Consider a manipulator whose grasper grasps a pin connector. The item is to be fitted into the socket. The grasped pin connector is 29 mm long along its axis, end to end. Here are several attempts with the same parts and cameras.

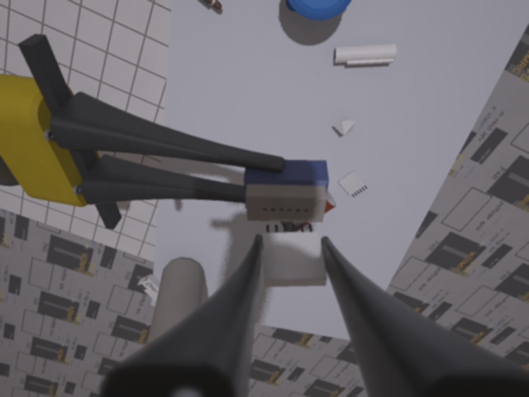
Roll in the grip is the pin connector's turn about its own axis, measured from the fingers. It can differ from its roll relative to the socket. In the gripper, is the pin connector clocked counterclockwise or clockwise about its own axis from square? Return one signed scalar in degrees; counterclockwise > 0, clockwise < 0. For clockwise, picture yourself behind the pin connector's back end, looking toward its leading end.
0

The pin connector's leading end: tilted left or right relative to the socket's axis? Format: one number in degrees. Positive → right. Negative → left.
-4

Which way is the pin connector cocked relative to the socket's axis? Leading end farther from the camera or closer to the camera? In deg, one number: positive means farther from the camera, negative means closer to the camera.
6

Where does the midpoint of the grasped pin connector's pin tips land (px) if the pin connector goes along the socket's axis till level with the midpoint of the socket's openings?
[288, 214]

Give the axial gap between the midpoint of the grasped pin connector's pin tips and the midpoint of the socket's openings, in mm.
6 mm

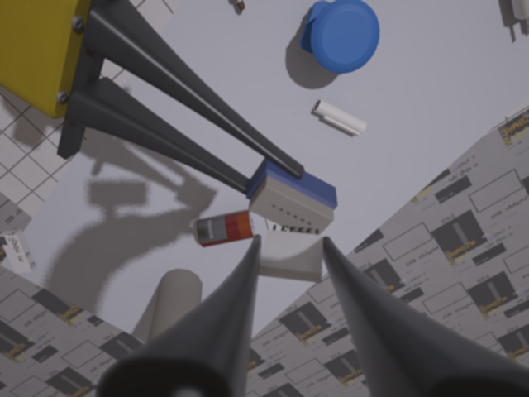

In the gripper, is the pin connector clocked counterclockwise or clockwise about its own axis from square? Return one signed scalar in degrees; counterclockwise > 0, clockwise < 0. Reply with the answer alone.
-1

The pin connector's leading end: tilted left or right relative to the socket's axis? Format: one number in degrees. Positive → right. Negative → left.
4

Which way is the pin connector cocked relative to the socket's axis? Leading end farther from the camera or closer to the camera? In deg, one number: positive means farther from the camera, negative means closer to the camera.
10

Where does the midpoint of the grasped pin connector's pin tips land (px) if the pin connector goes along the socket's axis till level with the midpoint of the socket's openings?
[295, 222]

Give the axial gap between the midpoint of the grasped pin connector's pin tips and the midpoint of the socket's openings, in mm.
3 mm

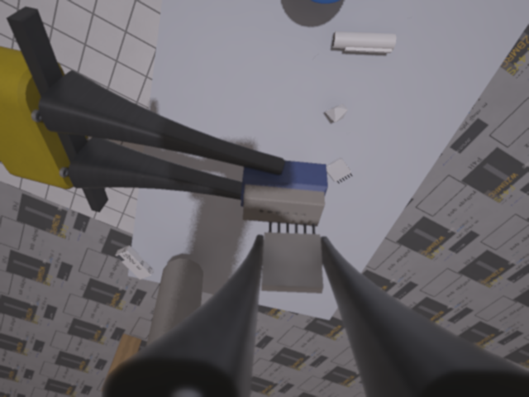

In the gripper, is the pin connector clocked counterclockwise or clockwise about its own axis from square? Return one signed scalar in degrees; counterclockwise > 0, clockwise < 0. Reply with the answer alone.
0

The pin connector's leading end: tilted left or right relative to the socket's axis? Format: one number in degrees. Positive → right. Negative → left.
0

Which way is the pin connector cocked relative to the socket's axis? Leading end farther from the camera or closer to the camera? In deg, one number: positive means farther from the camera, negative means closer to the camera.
0

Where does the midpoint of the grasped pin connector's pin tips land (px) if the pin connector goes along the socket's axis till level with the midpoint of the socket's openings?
[291, 213]

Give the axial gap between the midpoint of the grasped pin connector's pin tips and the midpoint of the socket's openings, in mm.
5 mm

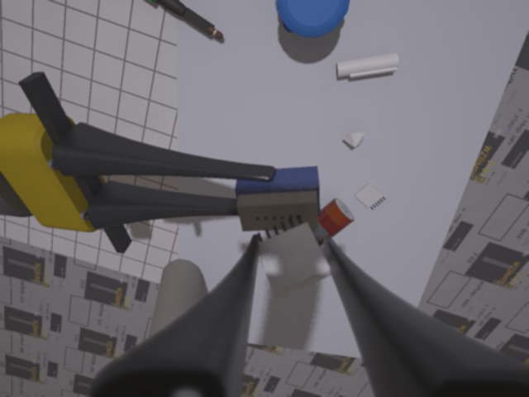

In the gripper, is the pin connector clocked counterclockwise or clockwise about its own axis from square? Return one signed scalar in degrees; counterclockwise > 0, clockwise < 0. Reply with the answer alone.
18

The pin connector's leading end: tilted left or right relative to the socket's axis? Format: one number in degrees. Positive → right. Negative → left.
-19

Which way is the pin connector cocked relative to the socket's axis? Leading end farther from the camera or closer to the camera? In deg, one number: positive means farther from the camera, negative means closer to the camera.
-3

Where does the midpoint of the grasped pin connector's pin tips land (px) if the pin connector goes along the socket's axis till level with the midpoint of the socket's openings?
[278, 217]

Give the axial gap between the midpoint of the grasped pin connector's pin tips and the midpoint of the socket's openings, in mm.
4 mm

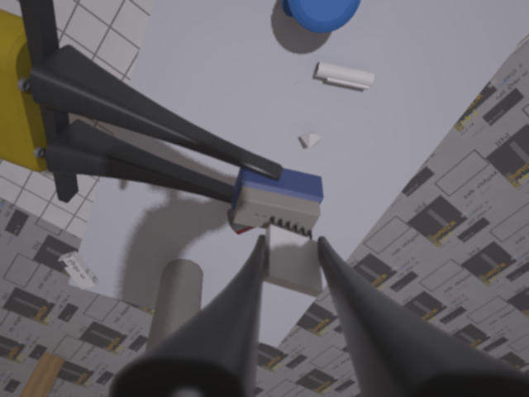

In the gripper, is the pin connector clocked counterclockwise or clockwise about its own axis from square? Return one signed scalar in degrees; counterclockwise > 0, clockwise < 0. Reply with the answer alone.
-27

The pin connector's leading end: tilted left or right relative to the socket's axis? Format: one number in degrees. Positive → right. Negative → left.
0

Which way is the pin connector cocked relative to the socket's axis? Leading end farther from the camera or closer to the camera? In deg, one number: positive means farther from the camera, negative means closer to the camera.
0

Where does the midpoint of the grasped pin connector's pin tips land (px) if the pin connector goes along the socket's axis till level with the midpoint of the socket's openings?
[292, 222]

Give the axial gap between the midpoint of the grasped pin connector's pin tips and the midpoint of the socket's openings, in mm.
1 mm

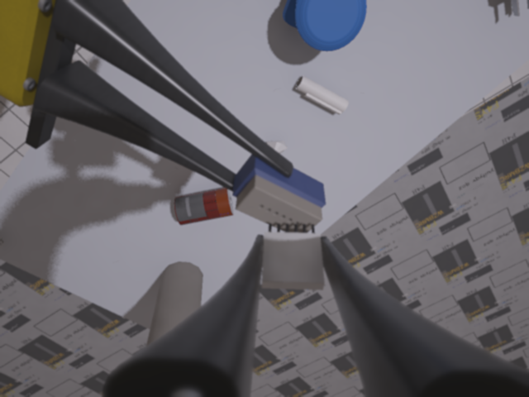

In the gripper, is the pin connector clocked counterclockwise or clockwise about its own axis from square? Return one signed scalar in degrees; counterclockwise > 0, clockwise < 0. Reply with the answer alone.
0

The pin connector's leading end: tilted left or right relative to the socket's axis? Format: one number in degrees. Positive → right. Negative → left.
0

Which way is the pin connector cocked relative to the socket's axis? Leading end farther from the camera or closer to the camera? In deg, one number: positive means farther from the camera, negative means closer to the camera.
1

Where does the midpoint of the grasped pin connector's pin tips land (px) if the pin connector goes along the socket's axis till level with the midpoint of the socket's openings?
[291, 221]

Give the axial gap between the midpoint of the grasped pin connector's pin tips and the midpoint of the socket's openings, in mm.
2 mm

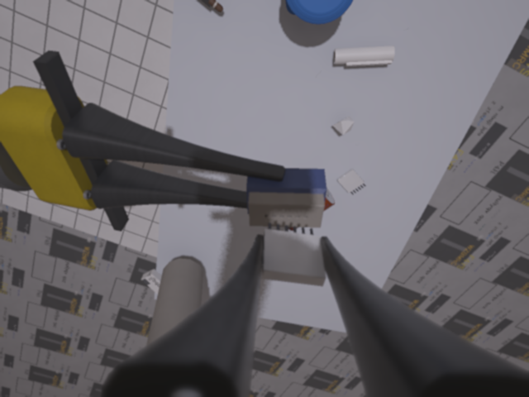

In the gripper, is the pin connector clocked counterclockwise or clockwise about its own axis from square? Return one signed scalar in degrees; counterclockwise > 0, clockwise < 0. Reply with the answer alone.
-8

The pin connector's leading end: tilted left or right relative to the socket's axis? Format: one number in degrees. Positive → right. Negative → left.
-2

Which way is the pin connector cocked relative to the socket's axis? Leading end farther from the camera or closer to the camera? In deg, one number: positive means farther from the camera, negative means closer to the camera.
13

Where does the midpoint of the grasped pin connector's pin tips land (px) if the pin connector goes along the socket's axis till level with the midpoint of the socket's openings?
[290, 207]

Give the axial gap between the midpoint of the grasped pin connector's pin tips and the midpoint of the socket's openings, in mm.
10 mm
